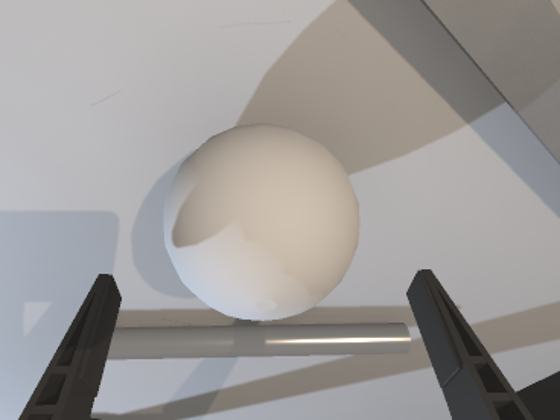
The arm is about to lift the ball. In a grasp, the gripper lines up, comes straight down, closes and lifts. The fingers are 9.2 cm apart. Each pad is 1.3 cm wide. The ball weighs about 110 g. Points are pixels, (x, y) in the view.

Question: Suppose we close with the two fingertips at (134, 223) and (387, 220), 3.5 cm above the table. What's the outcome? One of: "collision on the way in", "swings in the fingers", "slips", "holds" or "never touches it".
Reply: holds
